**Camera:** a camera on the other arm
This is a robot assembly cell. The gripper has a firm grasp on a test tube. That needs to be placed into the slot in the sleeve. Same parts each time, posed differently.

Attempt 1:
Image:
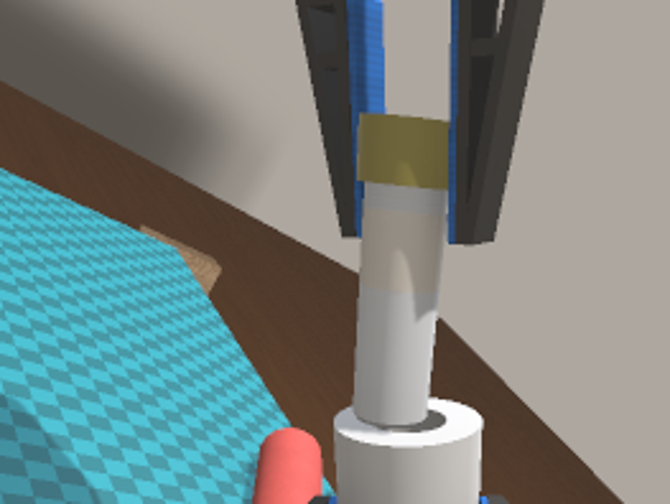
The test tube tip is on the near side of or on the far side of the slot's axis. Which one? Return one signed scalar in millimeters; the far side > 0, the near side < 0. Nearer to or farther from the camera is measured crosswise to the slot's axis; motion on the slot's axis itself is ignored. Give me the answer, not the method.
-0.9
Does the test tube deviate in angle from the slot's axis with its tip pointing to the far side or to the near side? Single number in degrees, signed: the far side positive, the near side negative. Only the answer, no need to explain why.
0
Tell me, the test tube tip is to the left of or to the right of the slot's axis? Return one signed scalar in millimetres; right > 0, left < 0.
-3.5

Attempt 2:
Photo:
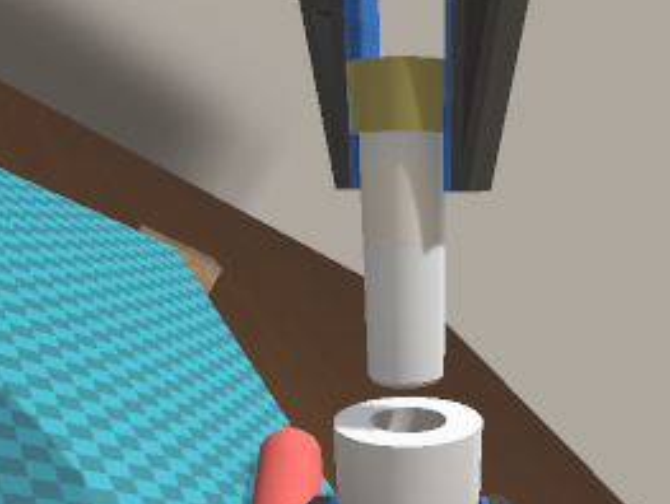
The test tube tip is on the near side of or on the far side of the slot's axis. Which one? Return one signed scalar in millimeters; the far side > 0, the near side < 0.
-0.2
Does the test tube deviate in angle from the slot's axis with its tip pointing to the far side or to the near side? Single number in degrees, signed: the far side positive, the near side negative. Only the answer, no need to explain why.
0
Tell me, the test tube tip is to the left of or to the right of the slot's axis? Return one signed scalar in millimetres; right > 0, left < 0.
-0.3

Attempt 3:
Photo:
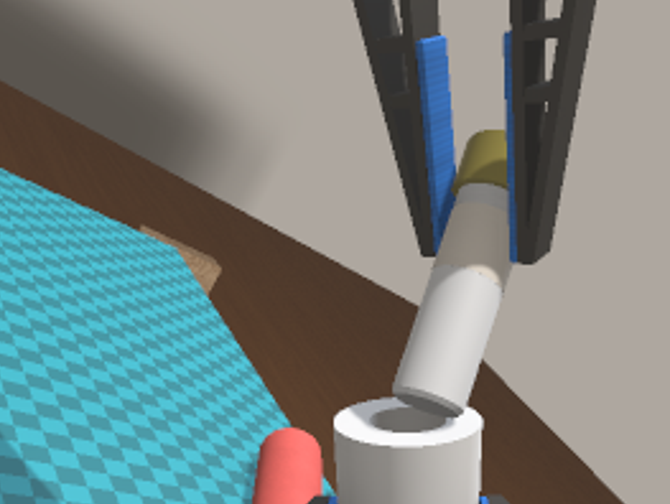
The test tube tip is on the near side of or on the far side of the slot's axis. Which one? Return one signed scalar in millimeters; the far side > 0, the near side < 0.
-3.0
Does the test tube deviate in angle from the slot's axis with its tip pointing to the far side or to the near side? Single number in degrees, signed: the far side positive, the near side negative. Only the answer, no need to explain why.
-30
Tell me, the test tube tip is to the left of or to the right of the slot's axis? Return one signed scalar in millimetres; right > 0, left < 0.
+3.4

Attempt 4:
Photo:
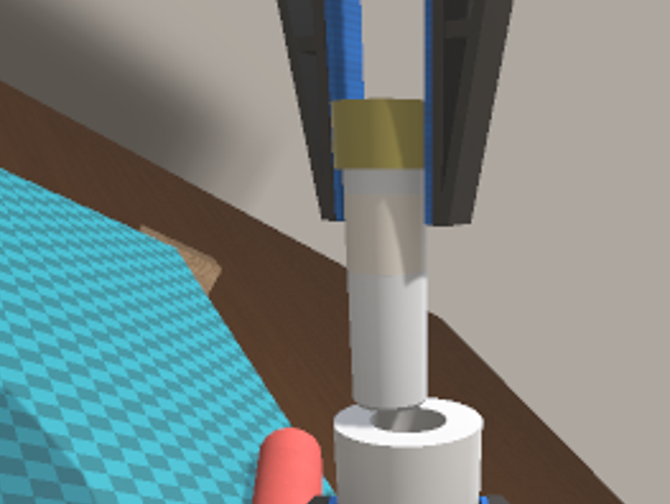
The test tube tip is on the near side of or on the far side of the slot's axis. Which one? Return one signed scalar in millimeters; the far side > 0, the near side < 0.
+1.6
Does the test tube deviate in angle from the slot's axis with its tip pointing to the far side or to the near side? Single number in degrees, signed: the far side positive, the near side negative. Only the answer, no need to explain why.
0
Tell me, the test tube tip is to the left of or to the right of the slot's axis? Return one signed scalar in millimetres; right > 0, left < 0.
-3.3

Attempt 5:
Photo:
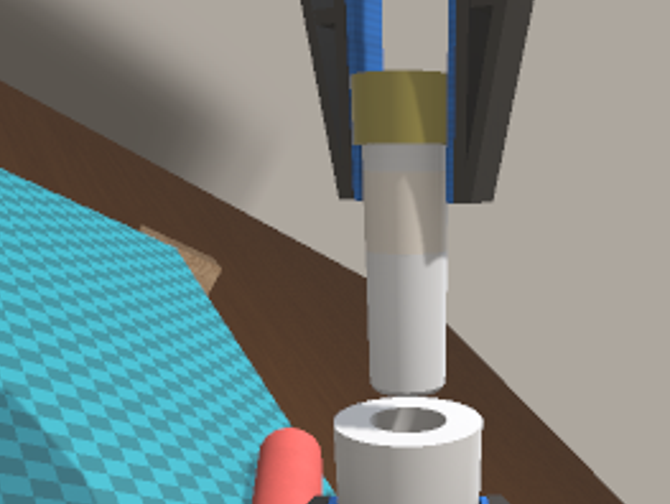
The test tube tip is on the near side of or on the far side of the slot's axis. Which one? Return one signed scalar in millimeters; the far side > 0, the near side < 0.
0.0
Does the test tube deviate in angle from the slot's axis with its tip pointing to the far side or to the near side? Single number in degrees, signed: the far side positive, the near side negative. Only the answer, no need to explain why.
0
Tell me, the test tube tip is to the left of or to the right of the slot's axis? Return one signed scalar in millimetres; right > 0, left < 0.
0.0

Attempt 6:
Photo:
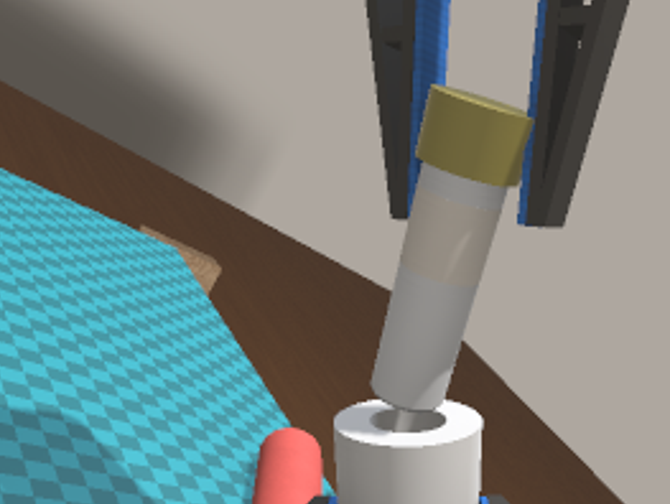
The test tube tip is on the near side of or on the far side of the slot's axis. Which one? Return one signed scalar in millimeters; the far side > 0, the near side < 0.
-0.1
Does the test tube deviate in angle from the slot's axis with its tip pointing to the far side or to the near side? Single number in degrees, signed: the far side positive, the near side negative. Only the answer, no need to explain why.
+9
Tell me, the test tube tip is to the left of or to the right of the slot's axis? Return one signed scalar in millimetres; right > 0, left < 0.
-0.3

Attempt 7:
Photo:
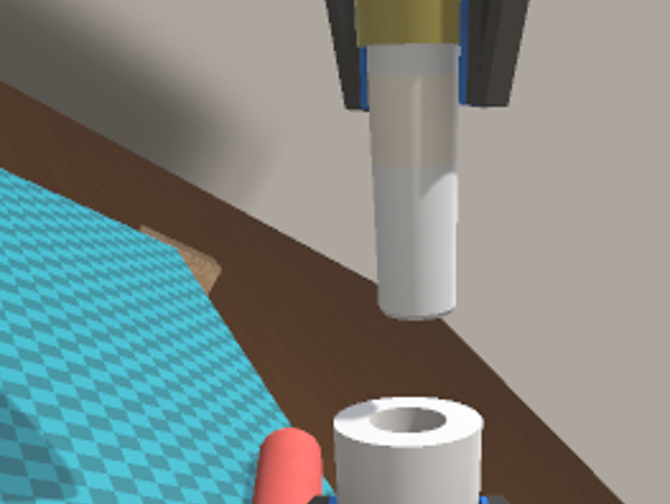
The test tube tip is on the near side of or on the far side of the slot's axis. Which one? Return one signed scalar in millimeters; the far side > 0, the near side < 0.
+3.0
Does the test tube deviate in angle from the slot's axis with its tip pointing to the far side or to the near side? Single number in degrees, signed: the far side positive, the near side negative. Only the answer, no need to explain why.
+5
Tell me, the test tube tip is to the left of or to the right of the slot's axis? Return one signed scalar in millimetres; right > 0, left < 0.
+1.9

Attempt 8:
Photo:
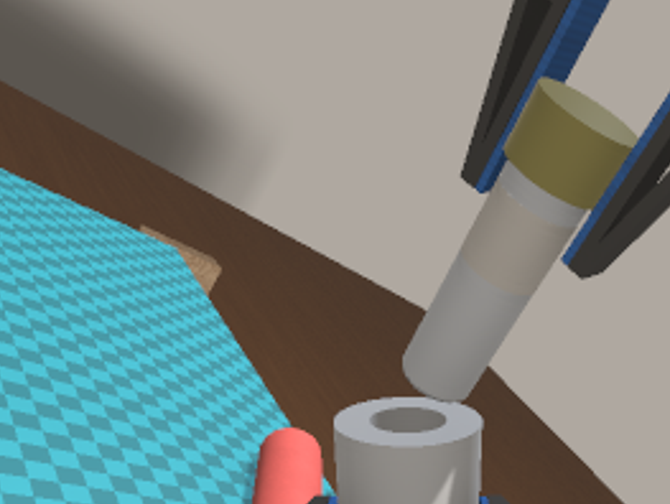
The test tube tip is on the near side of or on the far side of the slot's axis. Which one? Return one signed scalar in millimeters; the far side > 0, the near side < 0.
-0.8
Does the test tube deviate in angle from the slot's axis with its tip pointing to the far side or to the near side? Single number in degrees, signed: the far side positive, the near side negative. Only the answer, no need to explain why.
+20
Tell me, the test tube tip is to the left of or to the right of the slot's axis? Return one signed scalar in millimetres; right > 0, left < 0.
+4.9
